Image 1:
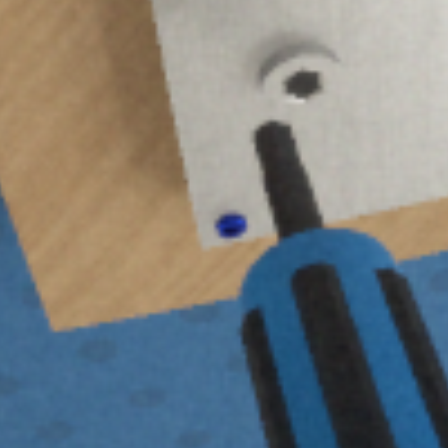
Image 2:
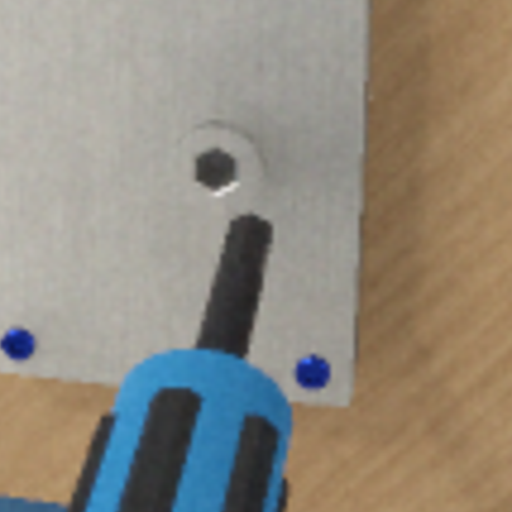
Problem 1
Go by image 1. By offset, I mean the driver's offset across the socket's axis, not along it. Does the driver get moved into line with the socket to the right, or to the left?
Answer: right
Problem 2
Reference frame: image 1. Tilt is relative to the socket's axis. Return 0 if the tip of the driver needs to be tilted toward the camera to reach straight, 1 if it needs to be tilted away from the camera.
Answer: 0
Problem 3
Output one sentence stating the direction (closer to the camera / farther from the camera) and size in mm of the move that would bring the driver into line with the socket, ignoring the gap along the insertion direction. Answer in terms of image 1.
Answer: Move it 3.7 mm farther from the camera.
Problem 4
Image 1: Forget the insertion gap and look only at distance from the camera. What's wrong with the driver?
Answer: Too close to the camera.
